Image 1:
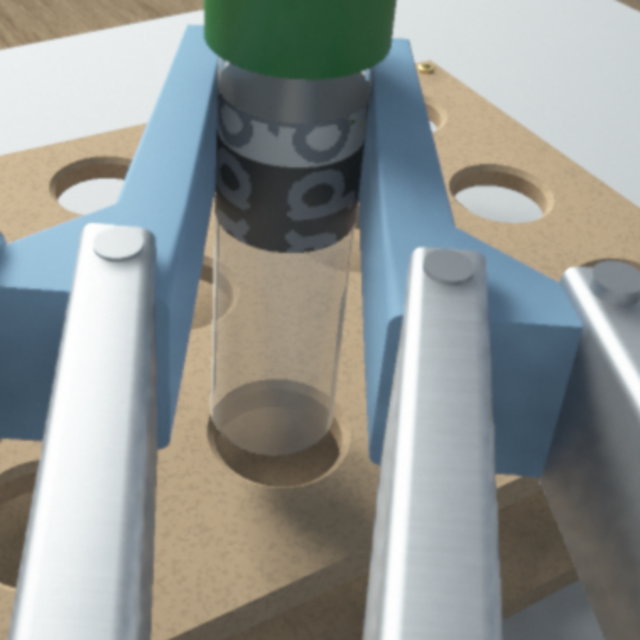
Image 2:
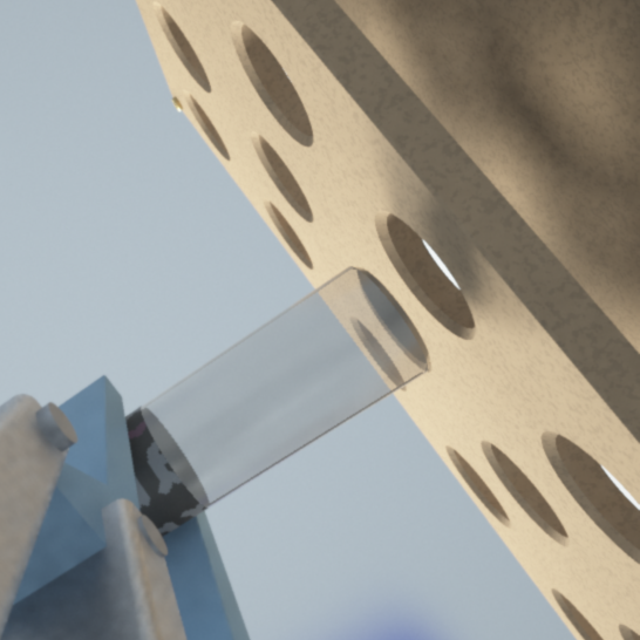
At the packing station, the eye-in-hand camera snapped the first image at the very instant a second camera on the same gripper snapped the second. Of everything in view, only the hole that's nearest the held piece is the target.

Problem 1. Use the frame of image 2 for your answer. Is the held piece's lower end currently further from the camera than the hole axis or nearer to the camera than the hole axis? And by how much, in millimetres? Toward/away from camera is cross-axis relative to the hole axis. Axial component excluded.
nearer, 2.2 mm
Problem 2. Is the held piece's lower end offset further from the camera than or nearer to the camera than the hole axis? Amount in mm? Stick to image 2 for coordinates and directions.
nearer, 2.2 mm
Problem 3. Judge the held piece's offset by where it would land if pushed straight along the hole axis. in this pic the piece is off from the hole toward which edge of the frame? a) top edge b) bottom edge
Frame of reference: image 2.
b
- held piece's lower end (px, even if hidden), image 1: (271, 412)
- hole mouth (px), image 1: (278, 430)
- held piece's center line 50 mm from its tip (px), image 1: (290, 141)
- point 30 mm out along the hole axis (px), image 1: (289, 288)
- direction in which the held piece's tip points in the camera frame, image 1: [-0.05, 0.84, 0.54]
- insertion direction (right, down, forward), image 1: [-0.05, 0.84, 0.54]
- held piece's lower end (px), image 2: (392, 315)
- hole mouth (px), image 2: (422, 275)
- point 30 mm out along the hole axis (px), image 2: (252, 386)
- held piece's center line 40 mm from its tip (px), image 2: (170, 459)
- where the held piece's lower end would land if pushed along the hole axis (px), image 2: (436, 287)
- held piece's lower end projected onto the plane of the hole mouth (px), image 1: (269, 443)
